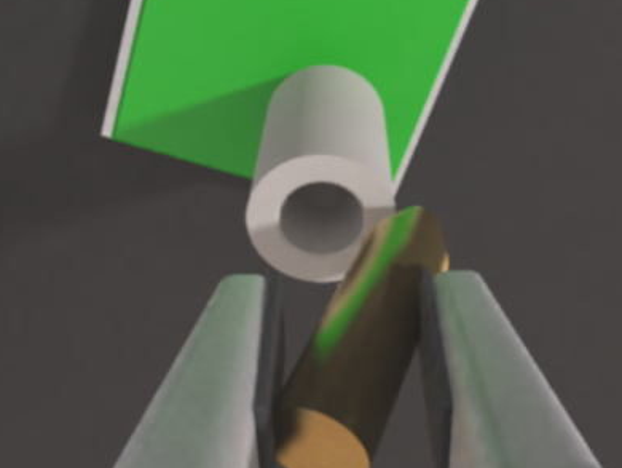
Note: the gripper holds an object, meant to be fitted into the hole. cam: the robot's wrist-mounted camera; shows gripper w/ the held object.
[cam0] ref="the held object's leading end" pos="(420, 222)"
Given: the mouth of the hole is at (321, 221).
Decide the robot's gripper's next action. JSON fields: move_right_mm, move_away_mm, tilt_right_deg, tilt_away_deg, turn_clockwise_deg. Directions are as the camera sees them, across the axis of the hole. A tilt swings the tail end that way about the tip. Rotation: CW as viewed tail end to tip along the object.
{"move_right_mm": -13.2, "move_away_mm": -0.5, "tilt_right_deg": 21, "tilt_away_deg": -4, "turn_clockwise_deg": 0}
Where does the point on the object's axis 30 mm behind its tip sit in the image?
(339, 395)
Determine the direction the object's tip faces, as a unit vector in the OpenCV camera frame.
[0.35, -0.49, 0.80]
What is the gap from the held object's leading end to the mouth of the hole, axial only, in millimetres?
1.1 mm
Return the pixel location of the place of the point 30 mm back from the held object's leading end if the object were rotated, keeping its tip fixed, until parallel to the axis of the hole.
(449, 390)
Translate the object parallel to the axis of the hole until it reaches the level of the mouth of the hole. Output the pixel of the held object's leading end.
(419, 217)
